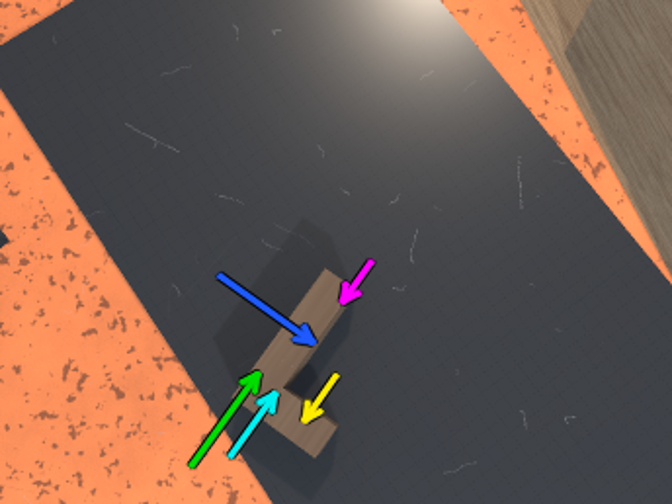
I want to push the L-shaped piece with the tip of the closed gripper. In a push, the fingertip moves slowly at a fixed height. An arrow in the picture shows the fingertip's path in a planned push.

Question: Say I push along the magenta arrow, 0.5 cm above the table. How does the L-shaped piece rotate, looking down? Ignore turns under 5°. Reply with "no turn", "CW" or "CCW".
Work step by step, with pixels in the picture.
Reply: The push goes from (371, 262) to (343, 301).
In the picture, it goes mostly down.
The center of mass is at (297, 366).
The push's line passes through the center of mass.
Pushing down, through the center of mass, slides it with almost no turn.
Answer: no turn
